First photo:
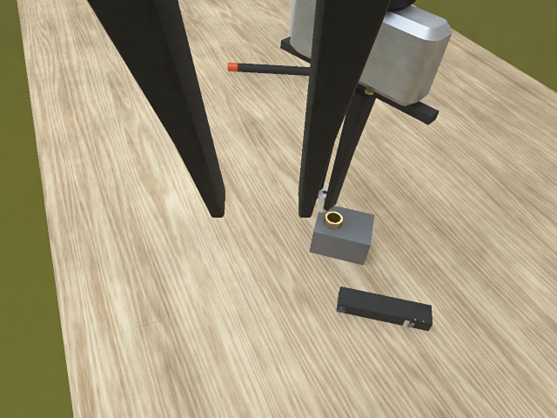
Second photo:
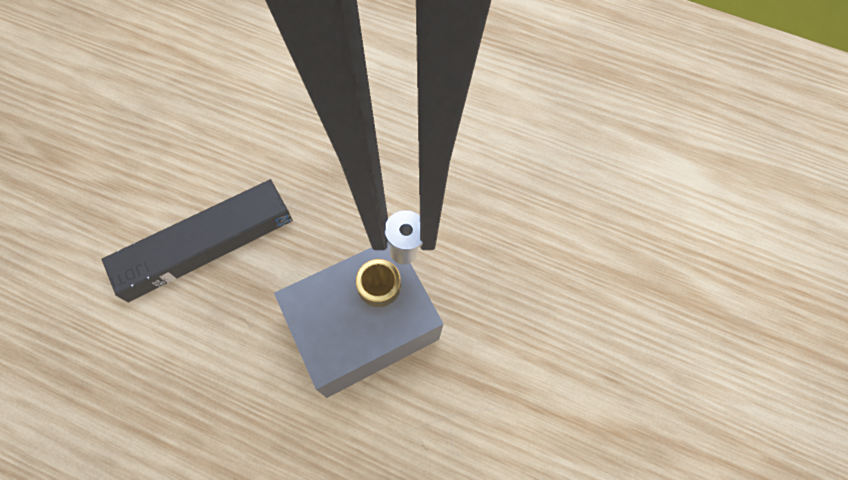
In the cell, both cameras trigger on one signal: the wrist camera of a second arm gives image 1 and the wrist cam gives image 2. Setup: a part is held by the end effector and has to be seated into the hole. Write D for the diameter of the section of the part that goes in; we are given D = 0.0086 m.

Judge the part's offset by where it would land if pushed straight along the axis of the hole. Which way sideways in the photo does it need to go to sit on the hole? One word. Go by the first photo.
right
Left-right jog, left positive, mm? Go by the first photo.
-10.0 mm
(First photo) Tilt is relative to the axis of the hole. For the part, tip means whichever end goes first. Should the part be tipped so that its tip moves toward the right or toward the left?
Its tip should move toward the left.
